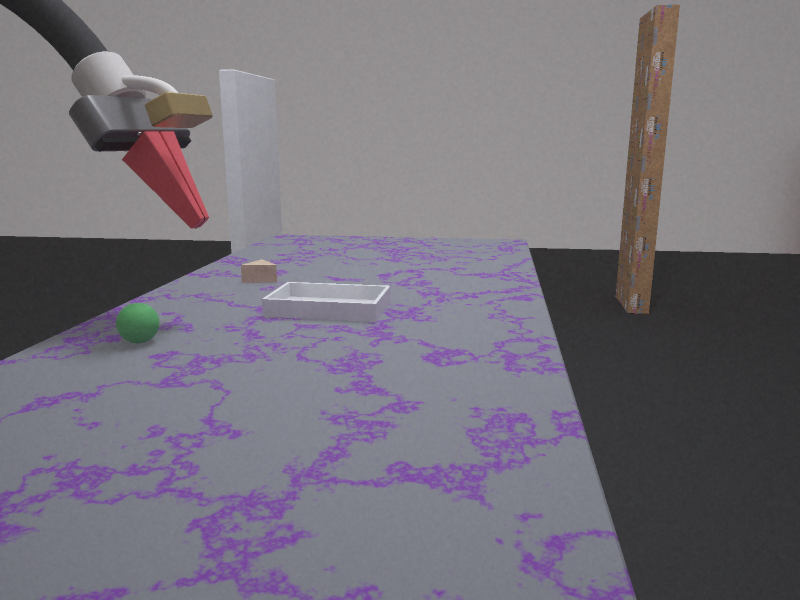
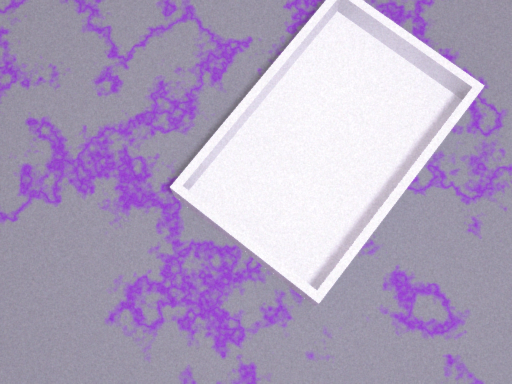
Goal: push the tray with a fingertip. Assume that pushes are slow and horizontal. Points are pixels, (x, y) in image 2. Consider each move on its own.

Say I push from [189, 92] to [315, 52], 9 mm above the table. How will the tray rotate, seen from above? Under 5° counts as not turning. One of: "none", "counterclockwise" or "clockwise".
clockwise

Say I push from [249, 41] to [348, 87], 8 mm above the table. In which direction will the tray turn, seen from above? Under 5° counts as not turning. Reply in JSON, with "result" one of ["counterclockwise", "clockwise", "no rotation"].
{"result": "clockwise"}

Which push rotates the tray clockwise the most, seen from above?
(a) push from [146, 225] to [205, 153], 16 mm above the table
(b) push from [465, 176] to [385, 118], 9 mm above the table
(a)

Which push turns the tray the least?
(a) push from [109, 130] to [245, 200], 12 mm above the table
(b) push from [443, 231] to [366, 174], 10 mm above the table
(b)
